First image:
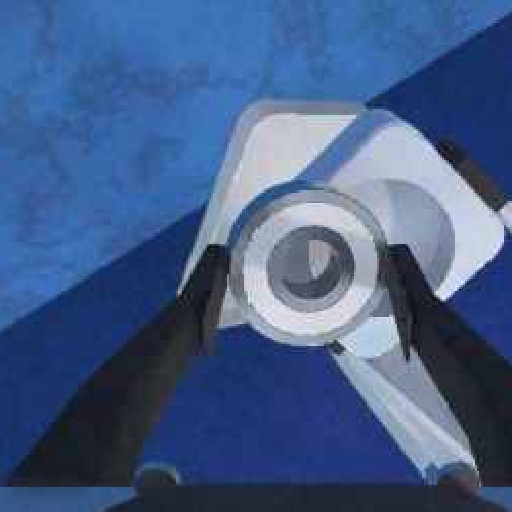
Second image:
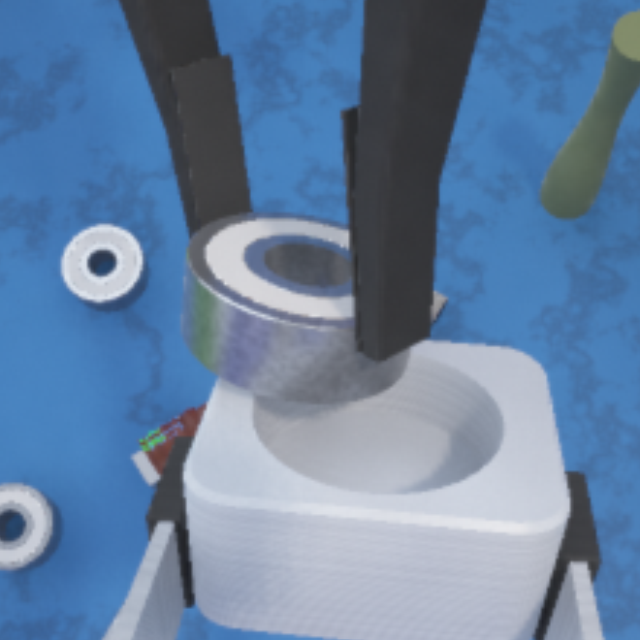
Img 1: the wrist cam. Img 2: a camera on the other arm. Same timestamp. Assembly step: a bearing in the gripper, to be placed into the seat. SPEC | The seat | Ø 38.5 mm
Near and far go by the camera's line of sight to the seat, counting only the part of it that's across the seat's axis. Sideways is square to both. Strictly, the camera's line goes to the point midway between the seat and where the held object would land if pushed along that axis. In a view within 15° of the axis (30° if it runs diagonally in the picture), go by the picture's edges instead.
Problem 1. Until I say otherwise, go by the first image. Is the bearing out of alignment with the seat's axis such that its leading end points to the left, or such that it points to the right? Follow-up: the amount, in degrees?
7.5° left
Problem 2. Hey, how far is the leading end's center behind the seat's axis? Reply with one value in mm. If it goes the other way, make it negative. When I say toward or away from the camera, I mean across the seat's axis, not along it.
-8
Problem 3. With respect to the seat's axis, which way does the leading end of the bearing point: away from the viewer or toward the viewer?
away
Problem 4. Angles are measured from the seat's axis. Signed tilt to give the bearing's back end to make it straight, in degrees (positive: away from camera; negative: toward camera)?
+3.1°
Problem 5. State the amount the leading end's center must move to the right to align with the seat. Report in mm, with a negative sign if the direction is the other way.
+20
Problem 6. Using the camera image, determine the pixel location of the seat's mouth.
(382, 250)
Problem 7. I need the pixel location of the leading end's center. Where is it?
(301, 255)
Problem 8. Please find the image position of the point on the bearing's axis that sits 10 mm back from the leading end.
(309, 266)
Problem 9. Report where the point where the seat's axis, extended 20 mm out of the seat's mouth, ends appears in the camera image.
(399, 281)
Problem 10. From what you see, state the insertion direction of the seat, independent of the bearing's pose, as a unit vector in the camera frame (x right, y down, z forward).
[-0.08, -0.31, 0.95]
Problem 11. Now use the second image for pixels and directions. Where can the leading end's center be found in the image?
(296, 335)
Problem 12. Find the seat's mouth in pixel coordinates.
(377, 413)
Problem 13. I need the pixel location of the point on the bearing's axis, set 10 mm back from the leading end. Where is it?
(306, 281)
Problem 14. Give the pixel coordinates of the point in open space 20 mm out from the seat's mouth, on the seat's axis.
(388, 294)
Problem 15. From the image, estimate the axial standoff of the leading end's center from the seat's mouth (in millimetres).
3
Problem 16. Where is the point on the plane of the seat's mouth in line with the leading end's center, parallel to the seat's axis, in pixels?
(296, 353)
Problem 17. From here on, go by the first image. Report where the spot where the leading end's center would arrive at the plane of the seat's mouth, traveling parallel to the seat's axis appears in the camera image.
(300, 250)
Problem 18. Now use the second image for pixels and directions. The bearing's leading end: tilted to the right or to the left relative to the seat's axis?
left
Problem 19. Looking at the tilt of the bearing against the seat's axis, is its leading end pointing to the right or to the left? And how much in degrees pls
8.1° left
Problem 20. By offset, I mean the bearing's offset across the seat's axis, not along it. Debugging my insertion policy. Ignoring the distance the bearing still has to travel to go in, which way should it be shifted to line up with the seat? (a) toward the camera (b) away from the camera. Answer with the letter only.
a
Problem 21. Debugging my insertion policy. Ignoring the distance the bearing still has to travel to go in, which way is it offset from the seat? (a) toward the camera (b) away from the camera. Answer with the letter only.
b
